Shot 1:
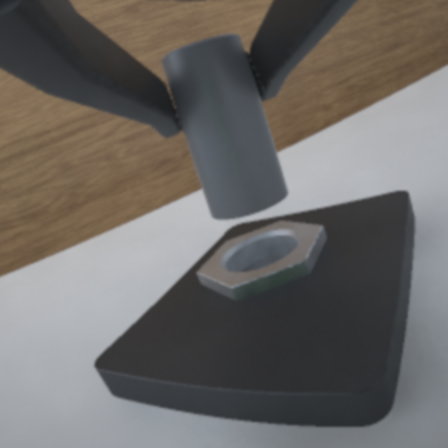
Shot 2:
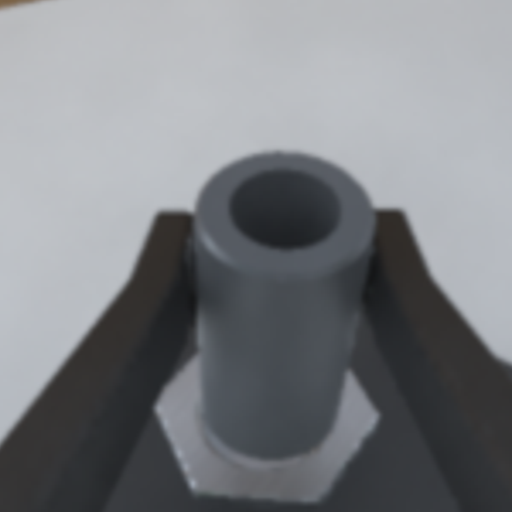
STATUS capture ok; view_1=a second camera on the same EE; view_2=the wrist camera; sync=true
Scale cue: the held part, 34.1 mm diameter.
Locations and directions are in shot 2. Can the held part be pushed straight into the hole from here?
No. Tilt the held part's top 3 deg to the left, pivoting on its lower end. Shift the held part 1.4 mm to the left and 13.8 mm away from the viewer. Then slide it straight in.
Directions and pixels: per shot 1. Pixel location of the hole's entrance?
[259, 249]
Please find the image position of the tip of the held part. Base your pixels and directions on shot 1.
[249, 203]
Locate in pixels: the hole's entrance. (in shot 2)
[265, 409]
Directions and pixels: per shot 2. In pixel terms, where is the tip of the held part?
[270, 400]
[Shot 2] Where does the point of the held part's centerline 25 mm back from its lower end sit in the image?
[275, 342]
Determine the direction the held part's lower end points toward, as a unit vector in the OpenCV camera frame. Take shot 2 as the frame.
[-0.03, 0.77, 0.64]
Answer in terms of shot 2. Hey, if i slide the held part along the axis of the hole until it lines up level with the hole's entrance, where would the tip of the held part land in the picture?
[271, 452]
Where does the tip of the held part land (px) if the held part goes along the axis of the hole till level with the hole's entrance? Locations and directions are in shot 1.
[269, 258]
